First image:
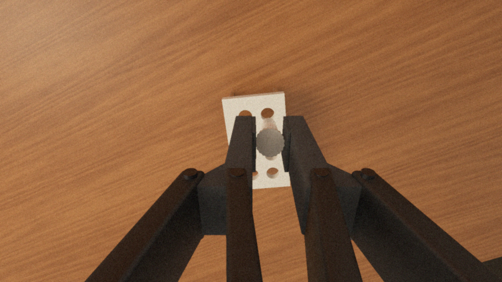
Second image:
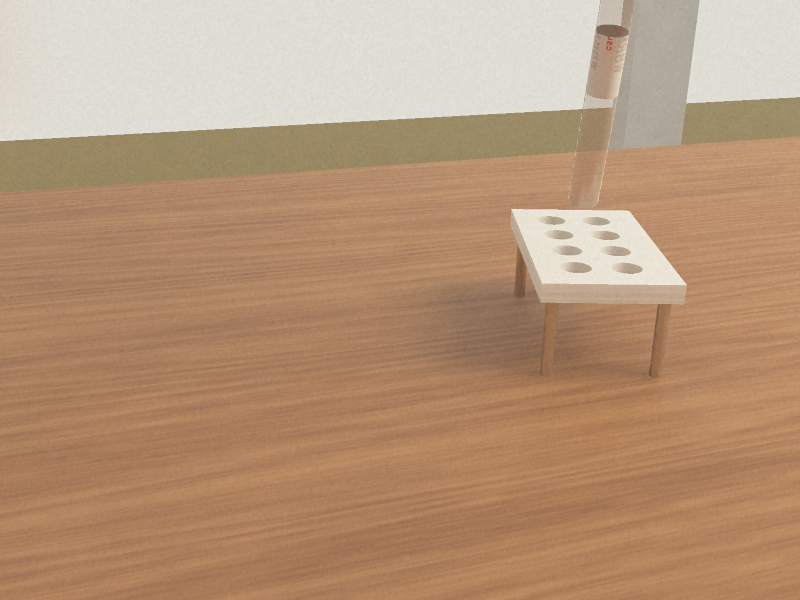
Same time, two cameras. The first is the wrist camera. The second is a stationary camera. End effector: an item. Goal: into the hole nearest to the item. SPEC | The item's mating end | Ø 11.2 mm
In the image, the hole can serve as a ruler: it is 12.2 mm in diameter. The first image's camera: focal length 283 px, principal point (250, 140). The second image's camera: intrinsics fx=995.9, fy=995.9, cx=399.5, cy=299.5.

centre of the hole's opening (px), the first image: (267, 114)
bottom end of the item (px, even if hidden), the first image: (268, 124)
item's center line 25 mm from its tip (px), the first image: (268, 128)
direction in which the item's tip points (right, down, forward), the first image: [0.06, -0.15, 0.99]
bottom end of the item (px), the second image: (582, 201)
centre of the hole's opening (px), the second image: (575, 267)
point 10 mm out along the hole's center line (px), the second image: (578, 242)
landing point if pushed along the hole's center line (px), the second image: (576, 267)
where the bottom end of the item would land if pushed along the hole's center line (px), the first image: (267, 114)

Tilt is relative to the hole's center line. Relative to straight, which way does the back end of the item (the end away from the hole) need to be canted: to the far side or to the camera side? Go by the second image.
Far side

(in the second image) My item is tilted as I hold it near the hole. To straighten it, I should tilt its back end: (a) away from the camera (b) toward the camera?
a

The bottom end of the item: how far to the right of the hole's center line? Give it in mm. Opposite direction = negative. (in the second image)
+0.2

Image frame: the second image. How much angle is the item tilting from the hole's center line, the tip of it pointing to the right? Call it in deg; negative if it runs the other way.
-3.8

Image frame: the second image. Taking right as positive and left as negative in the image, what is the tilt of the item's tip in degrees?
-3.8°
